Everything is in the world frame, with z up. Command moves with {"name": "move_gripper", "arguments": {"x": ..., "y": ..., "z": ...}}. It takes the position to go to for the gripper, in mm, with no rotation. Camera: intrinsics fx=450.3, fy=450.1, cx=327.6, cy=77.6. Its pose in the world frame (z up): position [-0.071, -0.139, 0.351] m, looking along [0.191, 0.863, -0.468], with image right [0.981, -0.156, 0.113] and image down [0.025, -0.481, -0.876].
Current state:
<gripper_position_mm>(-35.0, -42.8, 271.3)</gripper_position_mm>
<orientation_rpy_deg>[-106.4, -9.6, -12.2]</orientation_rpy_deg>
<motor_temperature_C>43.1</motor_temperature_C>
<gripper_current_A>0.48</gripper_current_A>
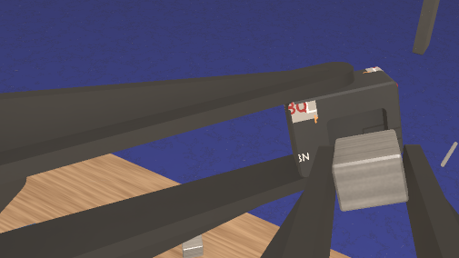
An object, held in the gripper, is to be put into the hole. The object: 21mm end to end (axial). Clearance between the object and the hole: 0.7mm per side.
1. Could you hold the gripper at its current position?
{"name": "move_gripper", "arguments": {"x": -35.0, "y": -42.8, "z": 271.3}}
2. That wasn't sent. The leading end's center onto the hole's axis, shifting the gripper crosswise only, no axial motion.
{"name": "move_gripper", "arguments": {"x": -35.7, "y": -42.4, "z": 273.6}}
